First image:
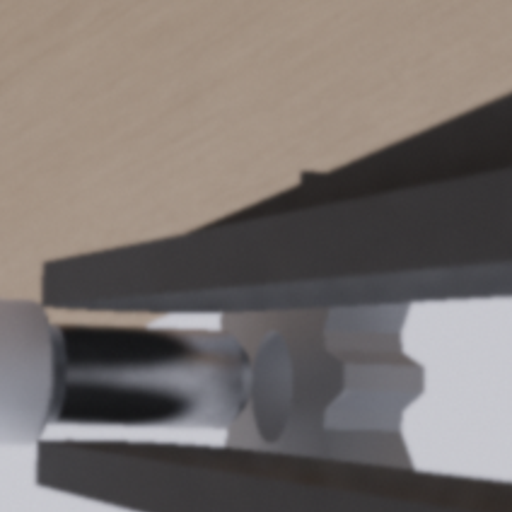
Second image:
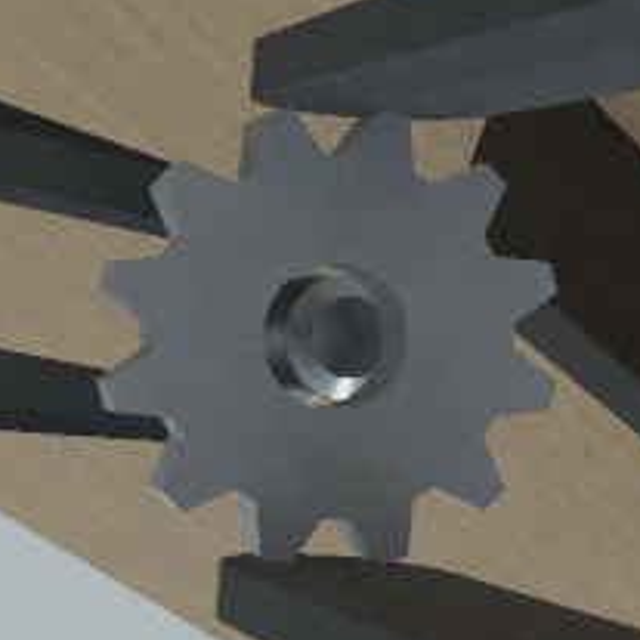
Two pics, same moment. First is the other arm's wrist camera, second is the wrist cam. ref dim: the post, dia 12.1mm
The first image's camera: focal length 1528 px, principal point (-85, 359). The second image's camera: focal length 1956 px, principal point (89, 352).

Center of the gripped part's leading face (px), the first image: (271, 386)
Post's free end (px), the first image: (238, 380)
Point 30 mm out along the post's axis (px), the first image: (463, 387)
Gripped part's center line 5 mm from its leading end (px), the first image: (311, 388)
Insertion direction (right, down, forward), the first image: [-0.98, -0.03, -0.19]
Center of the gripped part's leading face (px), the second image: (313, 336)
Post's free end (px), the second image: (351, 337)
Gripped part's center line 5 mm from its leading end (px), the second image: (325, 336)
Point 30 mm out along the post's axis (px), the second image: (462, 345)
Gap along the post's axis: 2.3 mm
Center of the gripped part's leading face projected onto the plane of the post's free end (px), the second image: (306, 335)
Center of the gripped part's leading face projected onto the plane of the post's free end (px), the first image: (253, 386)
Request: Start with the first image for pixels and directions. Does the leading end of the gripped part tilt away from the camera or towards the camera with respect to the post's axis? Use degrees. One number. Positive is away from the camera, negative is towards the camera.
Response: 4
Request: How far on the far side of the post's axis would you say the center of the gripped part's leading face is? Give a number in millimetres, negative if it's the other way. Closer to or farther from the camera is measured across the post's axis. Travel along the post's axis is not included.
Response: -4.4
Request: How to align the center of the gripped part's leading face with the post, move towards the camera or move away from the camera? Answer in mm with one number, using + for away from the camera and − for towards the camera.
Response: 4.4
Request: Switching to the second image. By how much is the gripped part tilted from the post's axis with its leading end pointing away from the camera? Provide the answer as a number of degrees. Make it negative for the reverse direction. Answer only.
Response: 4
